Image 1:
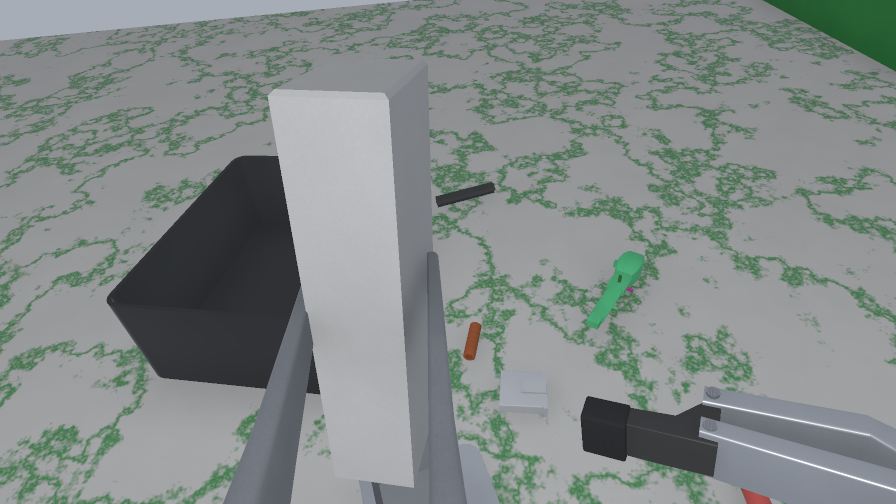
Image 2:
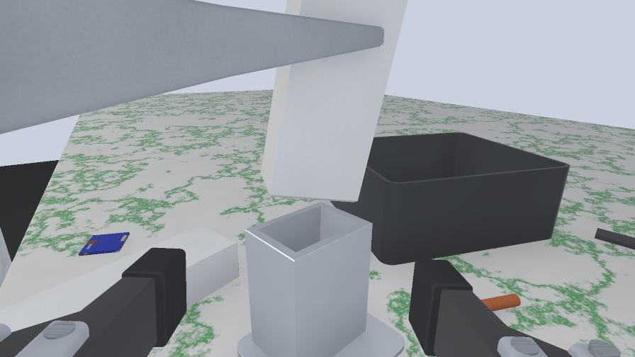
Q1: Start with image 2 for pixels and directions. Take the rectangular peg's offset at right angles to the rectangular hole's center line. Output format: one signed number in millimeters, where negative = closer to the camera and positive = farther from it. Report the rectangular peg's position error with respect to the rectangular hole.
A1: 2.5
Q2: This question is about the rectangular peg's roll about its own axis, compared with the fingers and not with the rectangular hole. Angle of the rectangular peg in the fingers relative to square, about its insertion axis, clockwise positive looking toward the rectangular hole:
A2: +12°
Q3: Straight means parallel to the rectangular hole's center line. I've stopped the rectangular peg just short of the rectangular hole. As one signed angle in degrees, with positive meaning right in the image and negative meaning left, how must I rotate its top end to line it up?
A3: -11°
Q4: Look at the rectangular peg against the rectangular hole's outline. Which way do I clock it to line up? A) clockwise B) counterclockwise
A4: B
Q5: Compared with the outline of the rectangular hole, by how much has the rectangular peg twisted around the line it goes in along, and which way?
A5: Clockwise, 27°.
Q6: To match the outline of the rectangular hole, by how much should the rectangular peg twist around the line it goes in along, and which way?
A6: Anticlockwise, 27°.
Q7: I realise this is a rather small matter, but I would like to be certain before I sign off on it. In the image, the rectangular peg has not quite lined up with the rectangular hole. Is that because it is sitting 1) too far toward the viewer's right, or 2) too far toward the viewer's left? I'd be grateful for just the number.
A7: 2
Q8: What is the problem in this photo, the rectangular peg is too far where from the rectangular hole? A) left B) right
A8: A
